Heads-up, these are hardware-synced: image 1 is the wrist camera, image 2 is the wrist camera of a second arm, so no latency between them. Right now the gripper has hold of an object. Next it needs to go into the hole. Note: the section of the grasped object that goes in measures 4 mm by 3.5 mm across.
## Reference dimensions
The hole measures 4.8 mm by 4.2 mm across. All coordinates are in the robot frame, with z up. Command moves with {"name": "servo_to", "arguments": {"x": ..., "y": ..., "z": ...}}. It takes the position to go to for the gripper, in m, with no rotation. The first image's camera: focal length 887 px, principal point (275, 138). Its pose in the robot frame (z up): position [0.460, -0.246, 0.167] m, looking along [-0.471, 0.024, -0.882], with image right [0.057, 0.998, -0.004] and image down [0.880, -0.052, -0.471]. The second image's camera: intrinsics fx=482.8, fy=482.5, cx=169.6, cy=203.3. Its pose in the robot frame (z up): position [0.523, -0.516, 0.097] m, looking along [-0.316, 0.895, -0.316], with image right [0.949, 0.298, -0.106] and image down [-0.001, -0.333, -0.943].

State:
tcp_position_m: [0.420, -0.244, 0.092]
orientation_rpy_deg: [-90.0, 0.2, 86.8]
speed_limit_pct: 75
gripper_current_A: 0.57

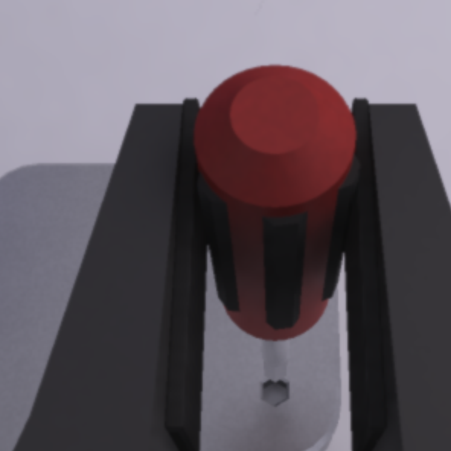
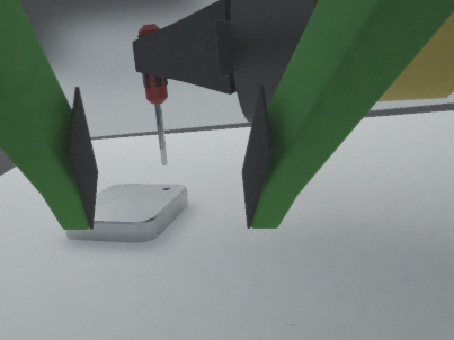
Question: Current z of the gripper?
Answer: 0.092 m
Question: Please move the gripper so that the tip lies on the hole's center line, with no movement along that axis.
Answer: {"name": "servo_to", "arguments": {"x": 0.420, "y": -0.244, "z": 0.092}}
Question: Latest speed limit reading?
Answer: 75%
